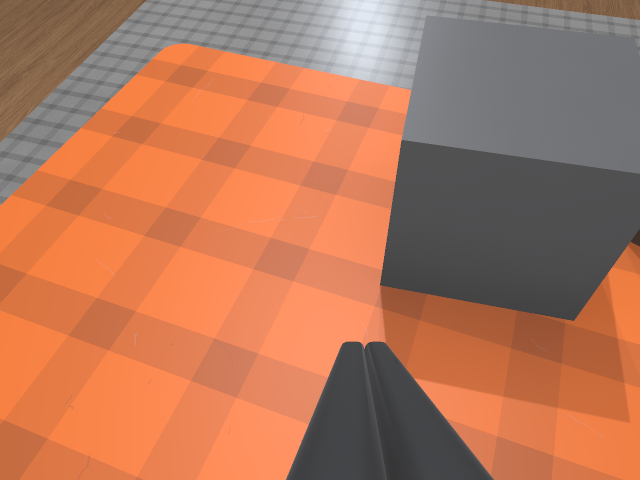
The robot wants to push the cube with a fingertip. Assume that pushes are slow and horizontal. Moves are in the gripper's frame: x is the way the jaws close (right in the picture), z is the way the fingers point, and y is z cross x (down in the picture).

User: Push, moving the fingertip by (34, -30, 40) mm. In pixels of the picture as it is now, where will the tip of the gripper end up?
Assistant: (466, 223)

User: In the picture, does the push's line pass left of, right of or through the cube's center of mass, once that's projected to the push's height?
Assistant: Through it

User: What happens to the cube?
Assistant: It slides along with almost no turn.

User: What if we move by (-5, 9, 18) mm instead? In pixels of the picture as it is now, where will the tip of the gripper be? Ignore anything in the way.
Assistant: (341, 369)

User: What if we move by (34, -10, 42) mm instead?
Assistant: (459, 281)

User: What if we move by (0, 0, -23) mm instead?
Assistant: (371, 423)

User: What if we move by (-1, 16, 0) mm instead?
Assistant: (356, 427)

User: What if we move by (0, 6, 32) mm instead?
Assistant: (355, 341)
